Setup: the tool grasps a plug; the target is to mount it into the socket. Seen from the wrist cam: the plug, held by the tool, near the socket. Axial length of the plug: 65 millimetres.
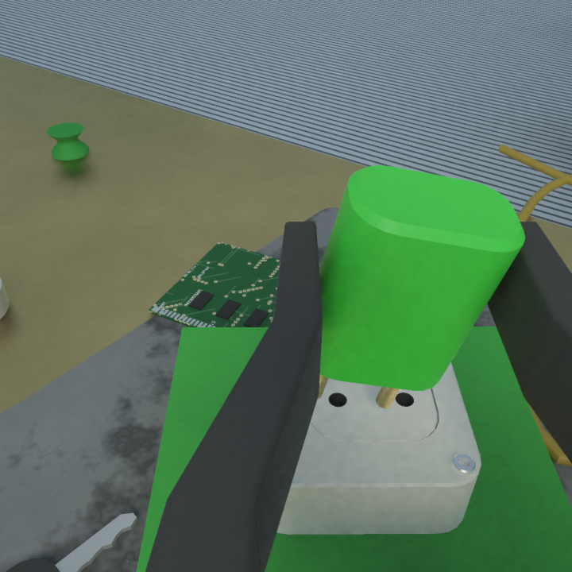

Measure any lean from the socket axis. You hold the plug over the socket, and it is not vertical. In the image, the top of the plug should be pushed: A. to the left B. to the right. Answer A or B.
A
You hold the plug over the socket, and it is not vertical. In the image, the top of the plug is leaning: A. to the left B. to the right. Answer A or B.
B
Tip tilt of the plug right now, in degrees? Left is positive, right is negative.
+12°
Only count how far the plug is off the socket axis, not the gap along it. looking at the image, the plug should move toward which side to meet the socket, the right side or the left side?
the right side
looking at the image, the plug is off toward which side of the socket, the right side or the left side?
the left side
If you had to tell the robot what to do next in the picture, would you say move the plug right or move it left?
I'd say move it right.
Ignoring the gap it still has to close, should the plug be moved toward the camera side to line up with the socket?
No
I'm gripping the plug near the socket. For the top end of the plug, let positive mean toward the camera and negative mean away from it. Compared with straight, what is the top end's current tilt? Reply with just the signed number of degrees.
3
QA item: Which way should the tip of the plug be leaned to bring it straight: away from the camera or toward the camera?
The tip should be leaned 3° toward the camera.
